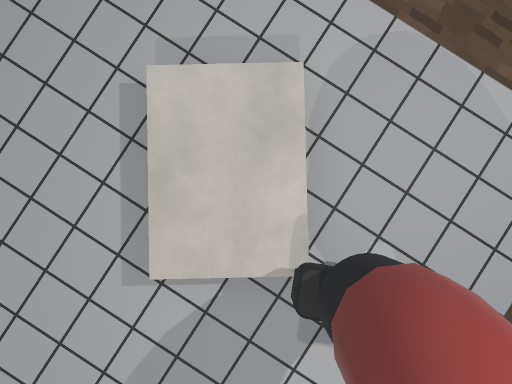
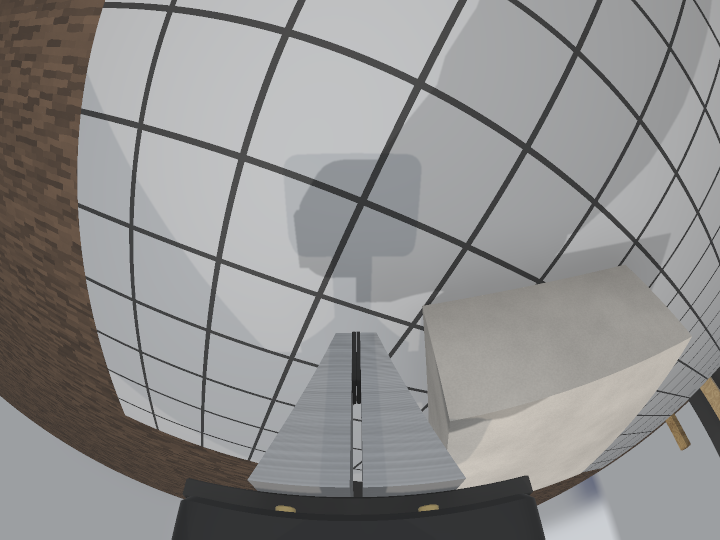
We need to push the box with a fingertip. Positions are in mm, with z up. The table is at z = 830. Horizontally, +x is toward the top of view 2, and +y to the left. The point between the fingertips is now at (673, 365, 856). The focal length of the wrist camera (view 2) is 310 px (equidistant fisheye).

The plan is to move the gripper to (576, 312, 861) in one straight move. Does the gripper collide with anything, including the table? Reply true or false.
true
